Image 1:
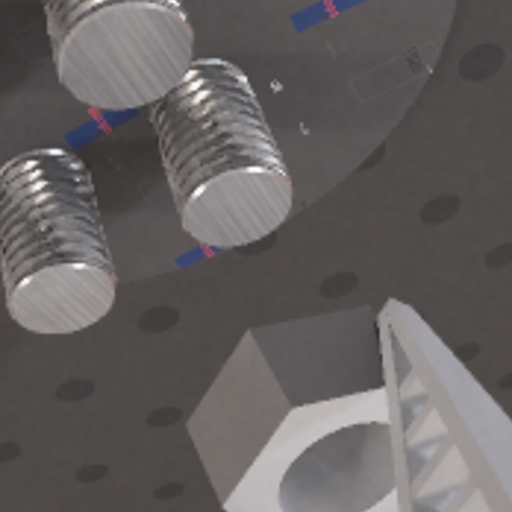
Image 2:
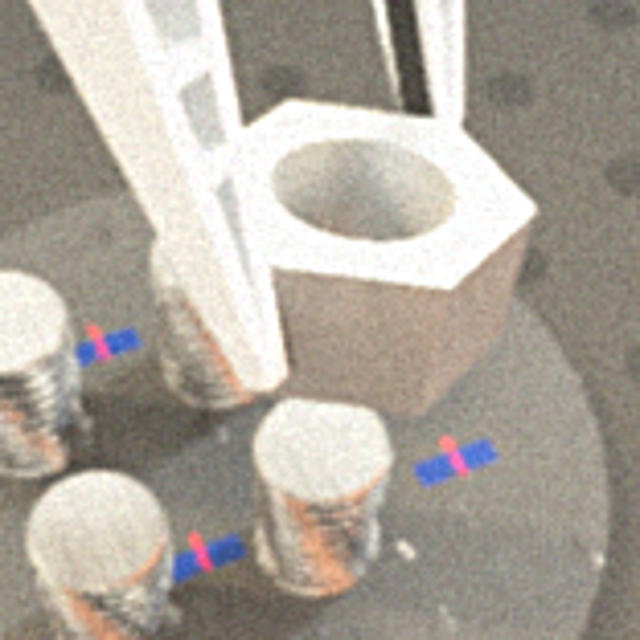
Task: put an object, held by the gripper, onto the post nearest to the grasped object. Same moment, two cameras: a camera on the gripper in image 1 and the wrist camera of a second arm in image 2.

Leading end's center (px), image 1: (301, 397)
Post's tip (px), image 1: (239, 210)
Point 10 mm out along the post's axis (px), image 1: (252, 247)
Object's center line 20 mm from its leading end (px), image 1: (345, 473)
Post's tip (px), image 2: (323, 443)
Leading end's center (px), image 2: (342, 317)
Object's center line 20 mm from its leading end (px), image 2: (363, 190)
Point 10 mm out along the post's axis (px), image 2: (326, 410)
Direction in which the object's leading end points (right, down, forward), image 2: [-0.08, 0.63, 0.77]
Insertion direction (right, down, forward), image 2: [0.00, 0.43, 0.90]
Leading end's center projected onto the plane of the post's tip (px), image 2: (327, 476)
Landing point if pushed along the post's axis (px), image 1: (241, 231)
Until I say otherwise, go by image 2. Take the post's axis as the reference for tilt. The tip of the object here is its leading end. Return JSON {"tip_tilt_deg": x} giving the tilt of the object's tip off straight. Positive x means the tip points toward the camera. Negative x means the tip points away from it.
{"tip_tilt_deg": 14}
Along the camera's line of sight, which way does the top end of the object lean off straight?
Away from the camera
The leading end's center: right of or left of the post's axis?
Right
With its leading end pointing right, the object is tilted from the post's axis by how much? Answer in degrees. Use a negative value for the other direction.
-3
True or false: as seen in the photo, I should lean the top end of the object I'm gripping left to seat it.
True
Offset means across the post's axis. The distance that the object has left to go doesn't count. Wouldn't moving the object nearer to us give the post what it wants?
No
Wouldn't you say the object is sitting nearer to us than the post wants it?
Yes
